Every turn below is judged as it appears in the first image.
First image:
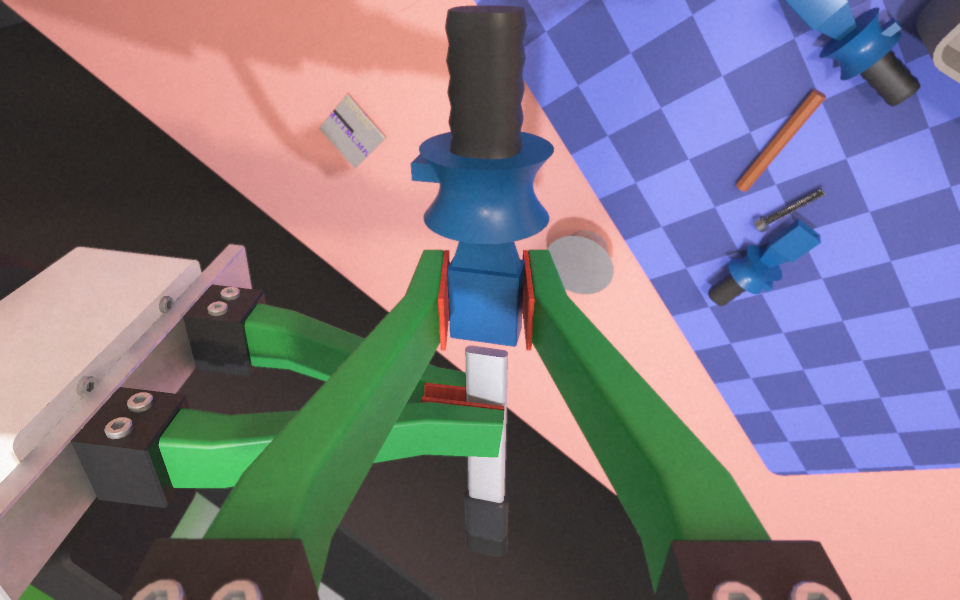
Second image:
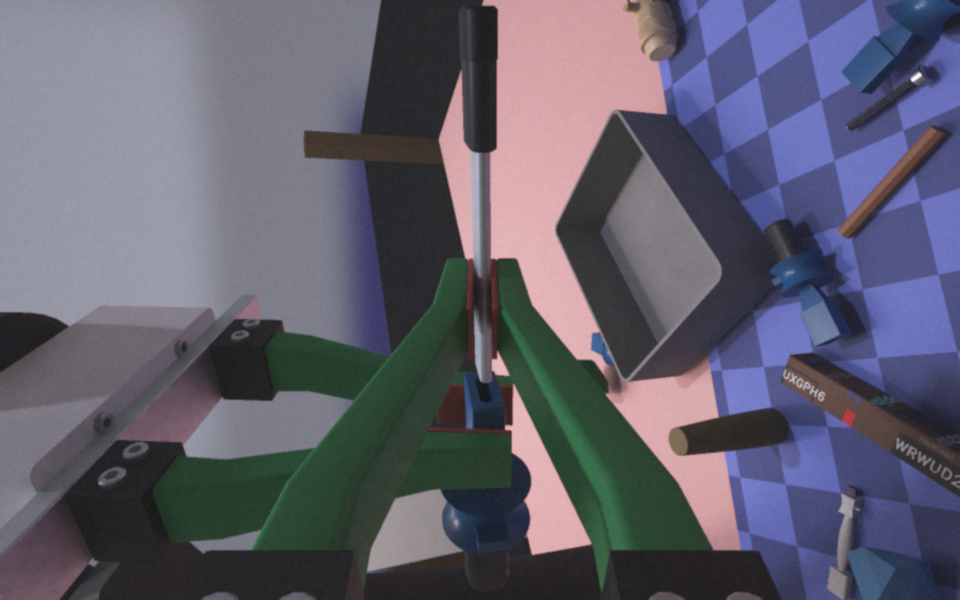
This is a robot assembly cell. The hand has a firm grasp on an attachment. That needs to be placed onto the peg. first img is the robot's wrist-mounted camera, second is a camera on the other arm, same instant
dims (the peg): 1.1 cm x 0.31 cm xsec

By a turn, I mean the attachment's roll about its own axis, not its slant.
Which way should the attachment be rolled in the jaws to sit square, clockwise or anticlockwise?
Anticlockwise
